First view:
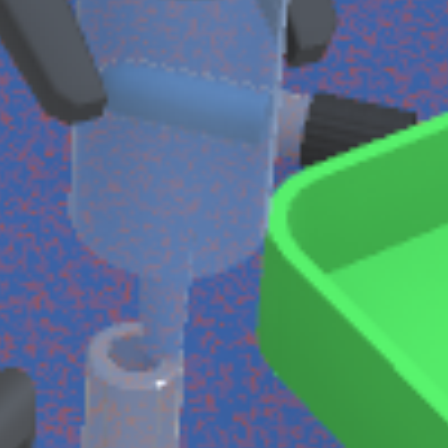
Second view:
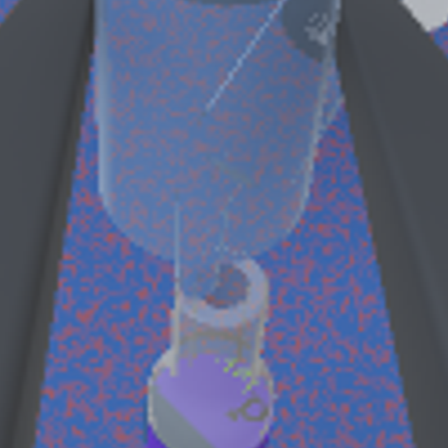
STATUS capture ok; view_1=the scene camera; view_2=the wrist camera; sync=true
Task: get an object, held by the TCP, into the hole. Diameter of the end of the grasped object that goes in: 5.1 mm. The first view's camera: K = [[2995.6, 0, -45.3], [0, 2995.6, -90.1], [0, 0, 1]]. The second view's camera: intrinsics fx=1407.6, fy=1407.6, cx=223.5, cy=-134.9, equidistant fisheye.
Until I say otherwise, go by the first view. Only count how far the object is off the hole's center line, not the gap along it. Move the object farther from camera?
No

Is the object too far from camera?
Yes

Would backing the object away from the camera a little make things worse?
Yes

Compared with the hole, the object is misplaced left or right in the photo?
Right

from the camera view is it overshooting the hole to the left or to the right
to the right

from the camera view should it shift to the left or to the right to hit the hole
to the left
